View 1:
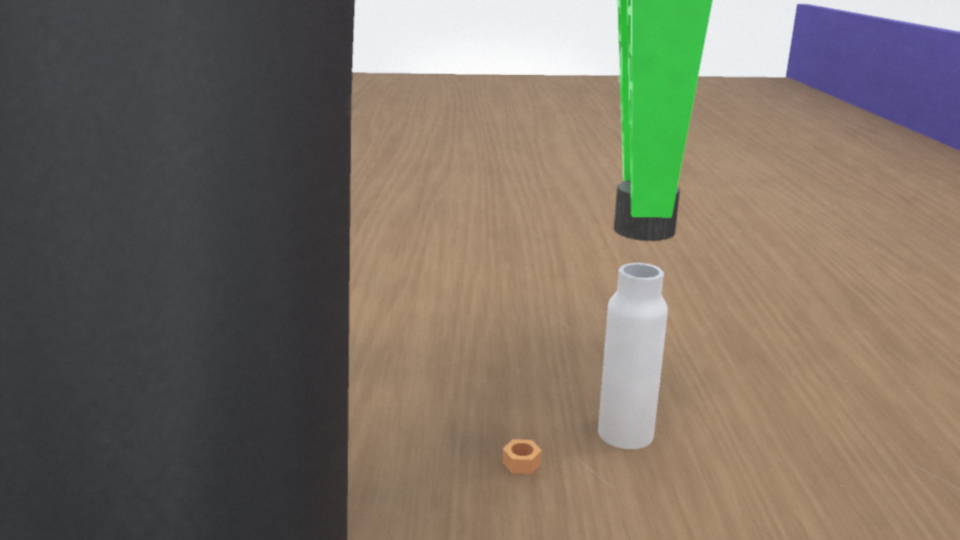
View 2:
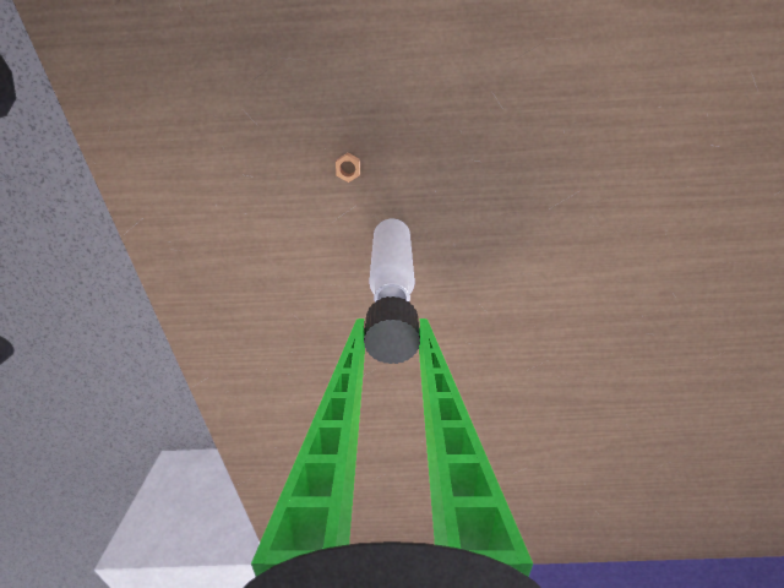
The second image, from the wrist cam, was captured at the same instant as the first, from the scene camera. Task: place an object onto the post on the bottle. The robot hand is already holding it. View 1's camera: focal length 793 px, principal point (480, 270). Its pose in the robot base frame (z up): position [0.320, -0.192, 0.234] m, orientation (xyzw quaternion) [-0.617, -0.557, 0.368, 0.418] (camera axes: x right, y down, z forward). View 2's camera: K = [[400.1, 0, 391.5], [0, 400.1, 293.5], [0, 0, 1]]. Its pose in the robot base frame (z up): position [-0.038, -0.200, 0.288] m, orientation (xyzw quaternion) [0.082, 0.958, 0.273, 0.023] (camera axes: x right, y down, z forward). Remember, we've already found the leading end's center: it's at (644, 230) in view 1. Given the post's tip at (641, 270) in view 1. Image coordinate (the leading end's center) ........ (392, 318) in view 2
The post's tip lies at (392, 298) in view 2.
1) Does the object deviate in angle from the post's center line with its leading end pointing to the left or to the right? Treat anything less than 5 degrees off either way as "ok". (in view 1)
ok
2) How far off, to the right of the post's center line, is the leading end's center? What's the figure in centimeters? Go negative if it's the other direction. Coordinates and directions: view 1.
0.0
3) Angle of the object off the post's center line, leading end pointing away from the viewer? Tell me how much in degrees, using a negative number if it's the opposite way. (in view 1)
0
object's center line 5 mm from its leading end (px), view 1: (645, 220)
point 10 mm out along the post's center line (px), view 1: (643, 251)
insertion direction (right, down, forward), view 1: [-0.01, 0.92, 0.38]
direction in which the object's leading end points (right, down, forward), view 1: [-0.01, 0.92, 0.38]
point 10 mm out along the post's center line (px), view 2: (392, 308)
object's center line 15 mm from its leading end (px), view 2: (392, 335)
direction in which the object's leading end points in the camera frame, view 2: [0.00, -0.53, 0.85]
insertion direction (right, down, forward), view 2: [0.00, -0.53, 0.85]
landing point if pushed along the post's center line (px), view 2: (392, 298)
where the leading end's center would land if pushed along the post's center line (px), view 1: (640, 270)
